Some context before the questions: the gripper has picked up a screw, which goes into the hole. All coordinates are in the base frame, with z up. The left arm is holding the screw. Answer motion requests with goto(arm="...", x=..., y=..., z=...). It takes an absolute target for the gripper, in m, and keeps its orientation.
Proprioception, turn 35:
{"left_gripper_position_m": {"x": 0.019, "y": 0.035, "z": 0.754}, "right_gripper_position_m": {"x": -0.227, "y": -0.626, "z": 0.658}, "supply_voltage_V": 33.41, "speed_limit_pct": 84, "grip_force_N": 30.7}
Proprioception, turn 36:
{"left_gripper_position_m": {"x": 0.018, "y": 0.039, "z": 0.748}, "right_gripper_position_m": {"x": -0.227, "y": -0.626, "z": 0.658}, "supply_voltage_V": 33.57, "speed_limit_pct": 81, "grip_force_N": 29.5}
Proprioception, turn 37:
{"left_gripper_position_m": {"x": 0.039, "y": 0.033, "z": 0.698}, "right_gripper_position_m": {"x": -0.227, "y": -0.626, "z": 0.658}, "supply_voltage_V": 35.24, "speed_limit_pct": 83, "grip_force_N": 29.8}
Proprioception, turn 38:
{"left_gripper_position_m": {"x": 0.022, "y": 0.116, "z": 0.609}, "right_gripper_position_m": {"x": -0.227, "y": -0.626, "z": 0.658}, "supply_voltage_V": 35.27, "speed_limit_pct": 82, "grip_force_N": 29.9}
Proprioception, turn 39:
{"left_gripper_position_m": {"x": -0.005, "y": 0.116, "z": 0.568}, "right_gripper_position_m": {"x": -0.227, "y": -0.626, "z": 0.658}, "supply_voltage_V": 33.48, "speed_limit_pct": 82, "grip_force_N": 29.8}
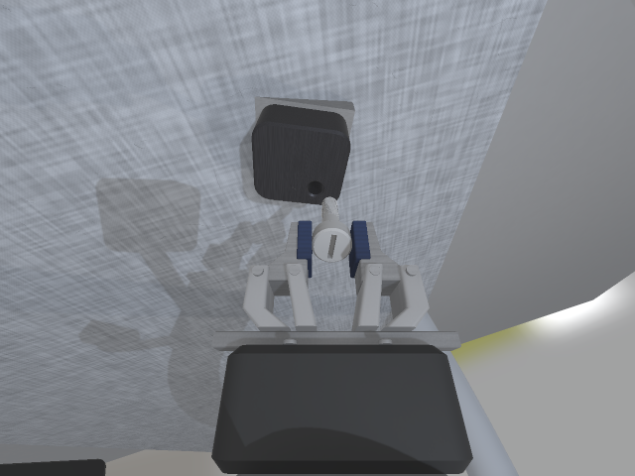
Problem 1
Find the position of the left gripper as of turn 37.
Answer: {"x": 0.039, "y": 0.033, "z": 0.698}
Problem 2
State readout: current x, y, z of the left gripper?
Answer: {"x": -0.005, "y": 0.116, "z": 0.568}
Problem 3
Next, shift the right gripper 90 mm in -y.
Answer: goto(arm="right", x=-0.227, y=-0.716, z=0.658)
